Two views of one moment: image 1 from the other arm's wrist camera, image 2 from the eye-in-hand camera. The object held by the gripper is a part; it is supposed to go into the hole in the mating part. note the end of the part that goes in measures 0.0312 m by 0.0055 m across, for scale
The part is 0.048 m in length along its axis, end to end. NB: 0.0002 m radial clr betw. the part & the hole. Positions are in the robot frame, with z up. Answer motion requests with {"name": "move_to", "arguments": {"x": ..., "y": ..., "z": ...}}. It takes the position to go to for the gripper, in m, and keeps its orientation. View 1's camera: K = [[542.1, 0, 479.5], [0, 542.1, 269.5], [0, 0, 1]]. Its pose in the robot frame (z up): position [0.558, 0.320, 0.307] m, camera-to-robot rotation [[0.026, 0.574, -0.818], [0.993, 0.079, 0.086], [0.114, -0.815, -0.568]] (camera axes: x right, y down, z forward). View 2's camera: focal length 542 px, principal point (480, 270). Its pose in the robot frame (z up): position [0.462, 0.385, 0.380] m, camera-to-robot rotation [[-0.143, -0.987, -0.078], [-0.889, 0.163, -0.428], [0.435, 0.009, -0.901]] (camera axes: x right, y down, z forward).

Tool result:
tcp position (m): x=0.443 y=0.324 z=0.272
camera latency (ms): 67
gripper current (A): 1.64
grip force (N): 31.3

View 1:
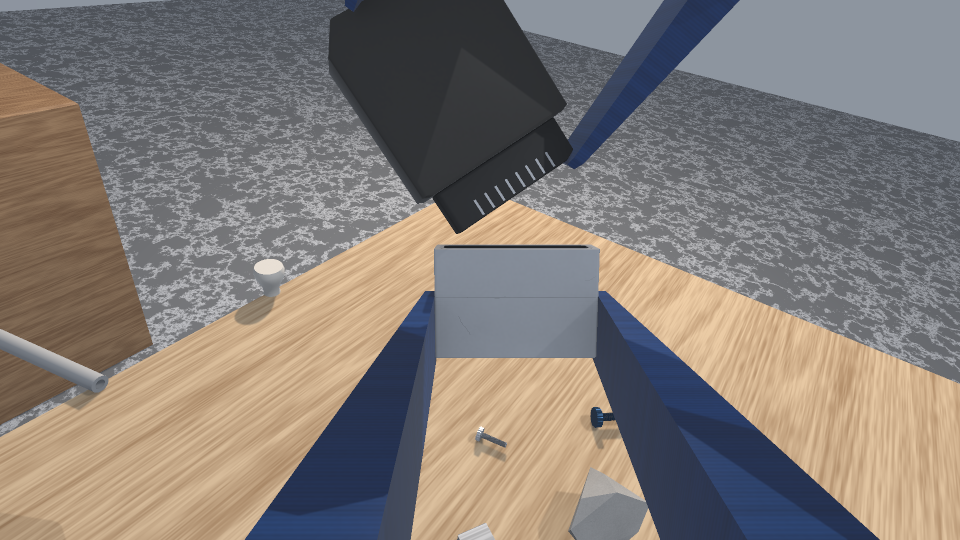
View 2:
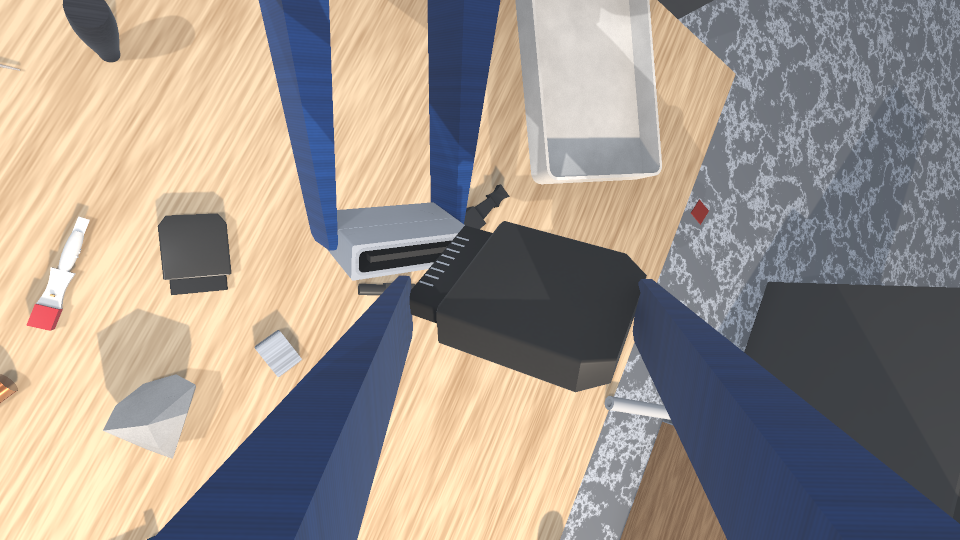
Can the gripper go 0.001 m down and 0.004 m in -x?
{"name": "move_to", "arguments": {"x": 0.439, "y": 0.324, "z": 0.271}}
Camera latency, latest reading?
67 ms
